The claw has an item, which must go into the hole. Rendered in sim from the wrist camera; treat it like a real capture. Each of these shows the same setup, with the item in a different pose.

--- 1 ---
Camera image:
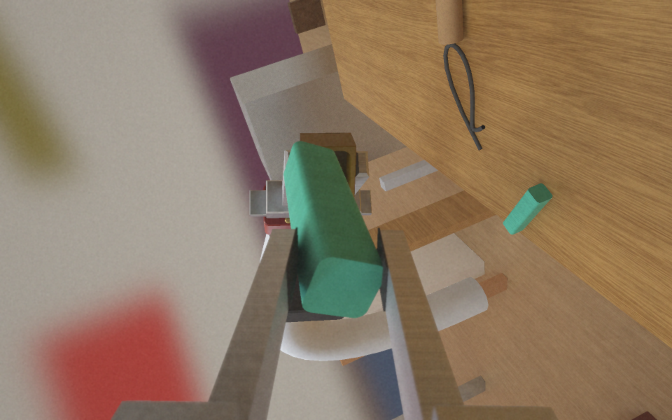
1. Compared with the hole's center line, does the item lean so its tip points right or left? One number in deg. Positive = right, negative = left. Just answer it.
-5
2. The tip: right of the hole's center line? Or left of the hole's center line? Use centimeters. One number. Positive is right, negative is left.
-0.85
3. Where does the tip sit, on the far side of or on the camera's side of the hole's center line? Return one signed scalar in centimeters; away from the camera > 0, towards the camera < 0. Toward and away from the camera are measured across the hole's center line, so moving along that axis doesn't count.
-0.72
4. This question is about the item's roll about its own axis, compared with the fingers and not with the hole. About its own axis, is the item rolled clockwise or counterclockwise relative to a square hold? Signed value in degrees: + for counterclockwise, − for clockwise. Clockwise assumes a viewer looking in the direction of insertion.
-20
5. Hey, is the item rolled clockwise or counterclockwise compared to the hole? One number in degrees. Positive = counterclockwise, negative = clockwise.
-19
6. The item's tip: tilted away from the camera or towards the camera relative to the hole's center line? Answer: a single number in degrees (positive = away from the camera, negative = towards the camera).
-5

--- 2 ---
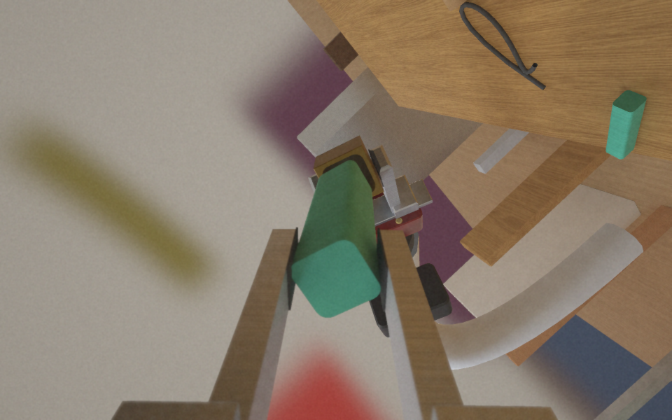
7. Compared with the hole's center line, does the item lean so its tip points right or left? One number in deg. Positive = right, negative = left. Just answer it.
3
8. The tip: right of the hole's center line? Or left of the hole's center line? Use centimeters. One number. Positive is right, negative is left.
-0.21
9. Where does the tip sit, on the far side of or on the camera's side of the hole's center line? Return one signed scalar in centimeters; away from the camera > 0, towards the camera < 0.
-0.02
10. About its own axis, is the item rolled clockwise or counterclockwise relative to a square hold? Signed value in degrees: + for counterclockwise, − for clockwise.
31
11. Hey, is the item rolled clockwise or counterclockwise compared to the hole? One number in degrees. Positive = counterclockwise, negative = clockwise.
4
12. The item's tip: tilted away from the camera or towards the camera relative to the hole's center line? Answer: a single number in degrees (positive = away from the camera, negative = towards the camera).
0
